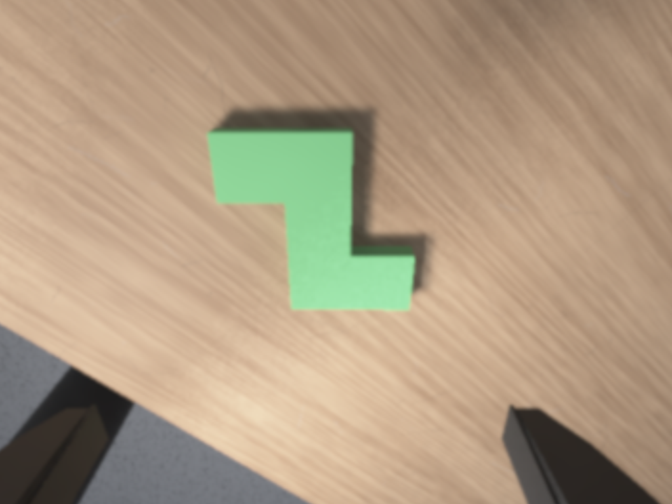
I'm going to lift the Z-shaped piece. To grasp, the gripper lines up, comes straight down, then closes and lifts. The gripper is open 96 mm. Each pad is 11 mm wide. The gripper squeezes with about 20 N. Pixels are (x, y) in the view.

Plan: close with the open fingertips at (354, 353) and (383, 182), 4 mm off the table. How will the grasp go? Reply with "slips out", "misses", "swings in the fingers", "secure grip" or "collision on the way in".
secure grip
